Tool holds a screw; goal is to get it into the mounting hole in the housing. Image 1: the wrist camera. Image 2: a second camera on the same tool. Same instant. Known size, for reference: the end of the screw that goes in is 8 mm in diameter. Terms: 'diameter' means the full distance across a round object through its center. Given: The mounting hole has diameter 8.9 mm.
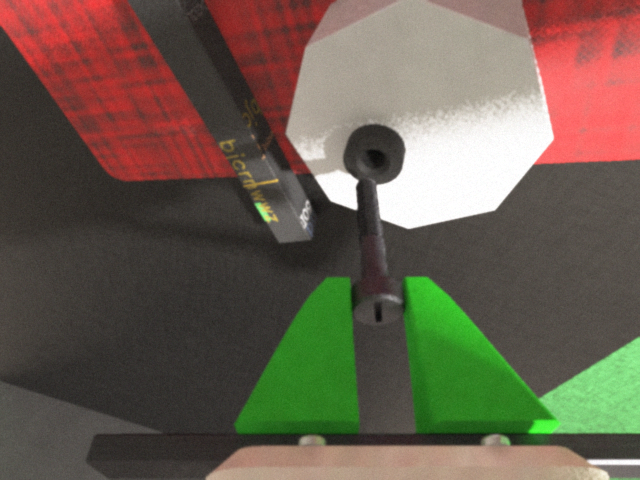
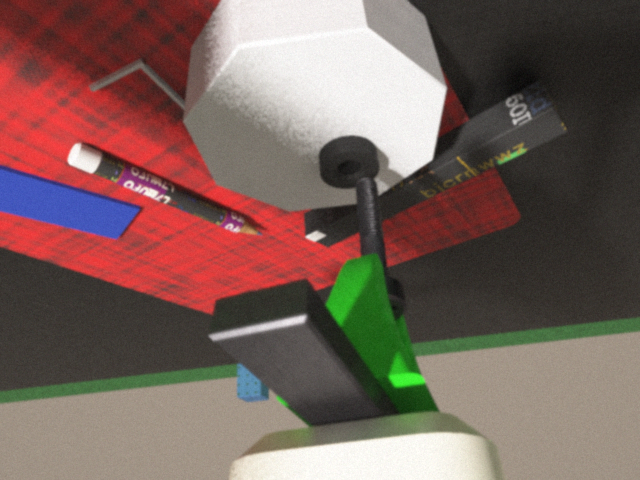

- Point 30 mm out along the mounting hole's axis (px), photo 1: [357, 220]
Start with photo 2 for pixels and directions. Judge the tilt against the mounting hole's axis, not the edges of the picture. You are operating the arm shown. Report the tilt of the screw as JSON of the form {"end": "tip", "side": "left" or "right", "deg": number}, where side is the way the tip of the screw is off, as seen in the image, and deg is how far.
{"end": "tip", "side": "right", "deg": 2}
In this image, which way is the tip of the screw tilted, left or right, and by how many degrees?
Right, 2 degrees
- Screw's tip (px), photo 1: [366, 186]
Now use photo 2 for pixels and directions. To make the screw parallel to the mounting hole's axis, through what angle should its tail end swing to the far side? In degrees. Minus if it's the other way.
13
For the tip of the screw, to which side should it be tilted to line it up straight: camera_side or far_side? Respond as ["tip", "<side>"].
["tip", "camera_side"]
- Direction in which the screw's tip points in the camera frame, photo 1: [0.00, -0.74, 0.67]
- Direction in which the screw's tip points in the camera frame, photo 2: [0.00, -0.74, 0.67]
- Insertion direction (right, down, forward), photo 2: [-0.08, -0.87, 0.50]
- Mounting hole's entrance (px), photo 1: [372, 162]
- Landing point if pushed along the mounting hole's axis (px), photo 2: [363, 168]
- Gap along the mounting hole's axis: 7 mm
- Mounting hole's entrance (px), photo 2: [349, 171]
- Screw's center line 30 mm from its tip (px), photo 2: [372, 250]
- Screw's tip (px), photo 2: [366, 185]
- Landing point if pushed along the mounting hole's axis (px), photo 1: [369, 172]
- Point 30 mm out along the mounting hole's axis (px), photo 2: [359, 243]
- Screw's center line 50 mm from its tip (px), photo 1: [377, 306]
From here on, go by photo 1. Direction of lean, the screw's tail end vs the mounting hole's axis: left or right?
Right
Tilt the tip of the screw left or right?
Right
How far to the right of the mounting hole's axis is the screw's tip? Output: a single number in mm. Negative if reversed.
0
